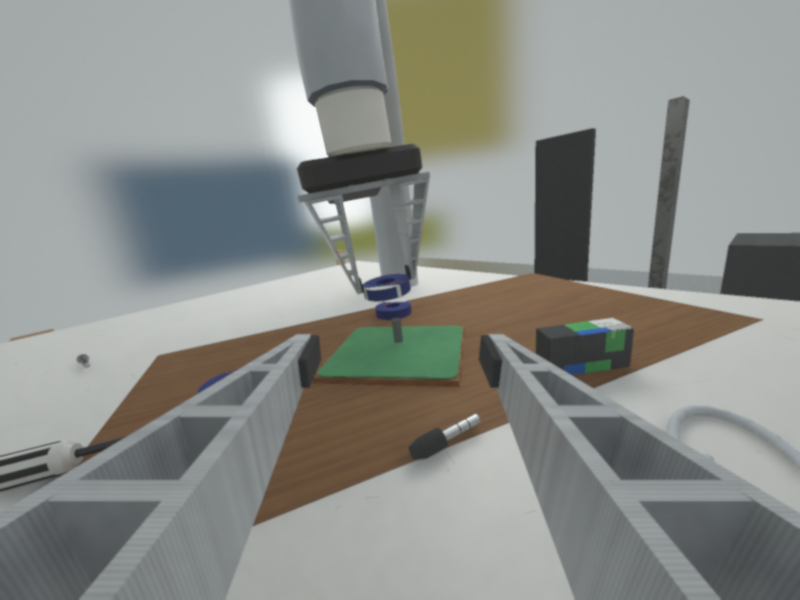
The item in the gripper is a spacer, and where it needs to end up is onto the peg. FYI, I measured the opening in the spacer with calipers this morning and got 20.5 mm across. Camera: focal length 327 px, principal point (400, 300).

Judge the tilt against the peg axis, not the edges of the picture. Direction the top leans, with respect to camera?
Toward the camera.
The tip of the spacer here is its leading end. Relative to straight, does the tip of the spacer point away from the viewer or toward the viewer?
away
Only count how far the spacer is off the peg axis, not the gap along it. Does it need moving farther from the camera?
No.
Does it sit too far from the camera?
Yes.
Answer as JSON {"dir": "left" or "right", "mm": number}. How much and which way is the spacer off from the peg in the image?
{"dir": "left", "mm": 5}
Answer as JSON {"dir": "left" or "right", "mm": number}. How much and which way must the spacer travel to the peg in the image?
{"dir": "right", "mm": 5}
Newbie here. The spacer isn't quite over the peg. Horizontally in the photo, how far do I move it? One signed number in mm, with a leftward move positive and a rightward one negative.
-5 mm
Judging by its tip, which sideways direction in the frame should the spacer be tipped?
Left
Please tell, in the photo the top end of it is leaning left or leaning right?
left
